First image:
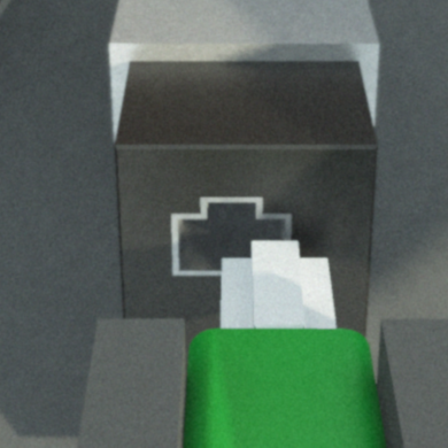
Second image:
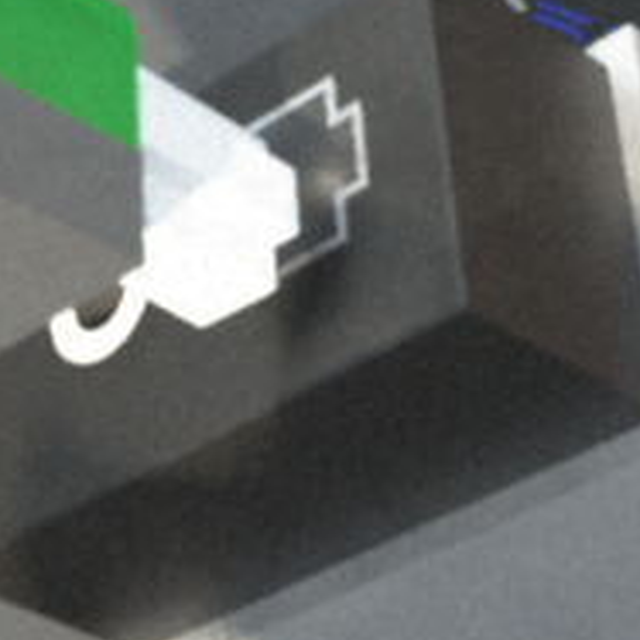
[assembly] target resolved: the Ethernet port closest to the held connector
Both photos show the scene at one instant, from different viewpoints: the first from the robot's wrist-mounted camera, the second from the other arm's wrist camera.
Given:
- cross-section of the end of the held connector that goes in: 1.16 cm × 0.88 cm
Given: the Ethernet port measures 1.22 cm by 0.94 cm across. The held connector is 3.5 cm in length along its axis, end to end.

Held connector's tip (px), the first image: [274, 282]
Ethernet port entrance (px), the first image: [231, 244]
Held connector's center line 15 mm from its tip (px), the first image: [278, 371]
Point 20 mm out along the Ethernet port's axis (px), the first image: [231, 368]
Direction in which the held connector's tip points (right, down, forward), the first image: [0.00, -0.37, 0.93]
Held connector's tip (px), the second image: [236, 235]
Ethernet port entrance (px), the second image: [294, 182]
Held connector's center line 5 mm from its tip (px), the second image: [185, 206]
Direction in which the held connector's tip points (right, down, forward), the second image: [0.73, 0.43, 0.54]
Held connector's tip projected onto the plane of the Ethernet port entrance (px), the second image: [274, 254]
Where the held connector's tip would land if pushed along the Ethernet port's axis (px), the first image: [273, 261]
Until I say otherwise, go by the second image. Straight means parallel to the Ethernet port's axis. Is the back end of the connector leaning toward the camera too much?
Yes
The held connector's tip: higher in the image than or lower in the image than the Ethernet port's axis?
Lower
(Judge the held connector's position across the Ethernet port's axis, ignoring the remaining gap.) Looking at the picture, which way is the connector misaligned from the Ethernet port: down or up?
Down
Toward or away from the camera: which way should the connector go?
Away from the camera
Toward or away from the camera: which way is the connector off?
Toward the camera
